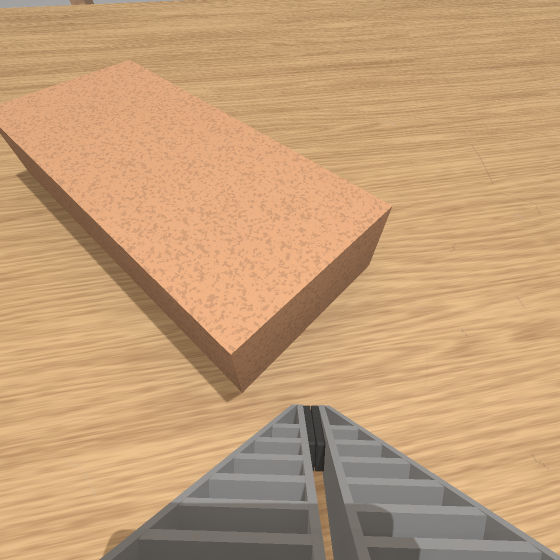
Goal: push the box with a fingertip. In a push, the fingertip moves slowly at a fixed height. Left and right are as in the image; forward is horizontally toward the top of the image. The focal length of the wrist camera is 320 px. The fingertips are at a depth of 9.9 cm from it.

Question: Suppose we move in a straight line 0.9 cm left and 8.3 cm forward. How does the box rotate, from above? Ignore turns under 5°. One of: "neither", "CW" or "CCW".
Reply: CCW
